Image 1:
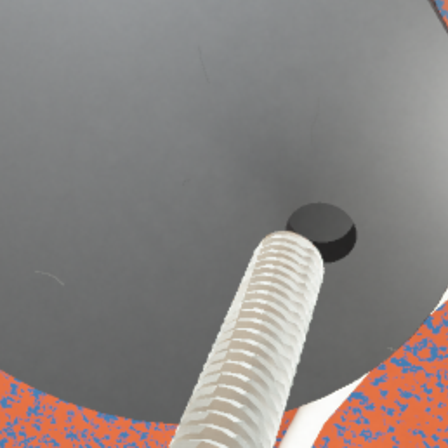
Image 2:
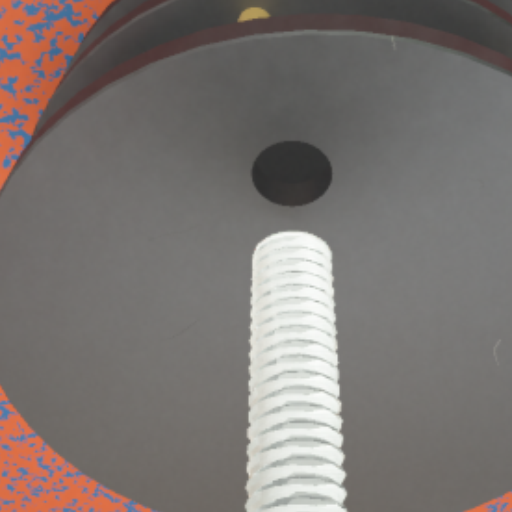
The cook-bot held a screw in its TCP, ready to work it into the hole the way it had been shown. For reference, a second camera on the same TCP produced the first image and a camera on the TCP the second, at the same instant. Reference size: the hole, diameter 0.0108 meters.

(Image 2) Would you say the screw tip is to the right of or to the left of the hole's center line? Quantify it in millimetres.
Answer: 0.2 mm right
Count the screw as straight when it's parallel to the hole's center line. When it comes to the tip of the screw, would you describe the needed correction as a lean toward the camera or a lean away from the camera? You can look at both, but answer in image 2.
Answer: Away
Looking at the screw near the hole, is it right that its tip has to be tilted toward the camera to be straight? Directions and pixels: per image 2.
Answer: No
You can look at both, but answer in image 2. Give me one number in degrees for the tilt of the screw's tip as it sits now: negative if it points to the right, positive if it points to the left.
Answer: +2°
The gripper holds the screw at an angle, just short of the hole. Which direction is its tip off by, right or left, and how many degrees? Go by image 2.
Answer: Left, 2 degrees
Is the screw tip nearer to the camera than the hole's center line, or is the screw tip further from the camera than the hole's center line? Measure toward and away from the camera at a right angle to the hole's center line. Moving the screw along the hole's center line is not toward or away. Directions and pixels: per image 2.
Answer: further
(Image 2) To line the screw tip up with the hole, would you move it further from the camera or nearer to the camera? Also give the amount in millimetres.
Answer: 5.0 mm nearer
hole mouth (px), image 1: (320, 233)
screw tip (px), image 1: (289, 261)
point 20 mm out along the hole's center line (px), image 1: (323, 335)
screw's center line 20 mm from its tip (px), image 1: (252, 363)
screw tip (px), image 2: (291, 253)
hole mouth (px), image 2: (292, 174)
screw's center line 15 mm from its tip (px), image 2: (293, 368)
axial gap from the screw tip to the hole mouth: 9.5 mm
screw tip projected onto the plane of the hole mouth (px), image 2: (292, 204)
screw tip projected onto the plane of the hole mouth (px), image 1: (291, 218)
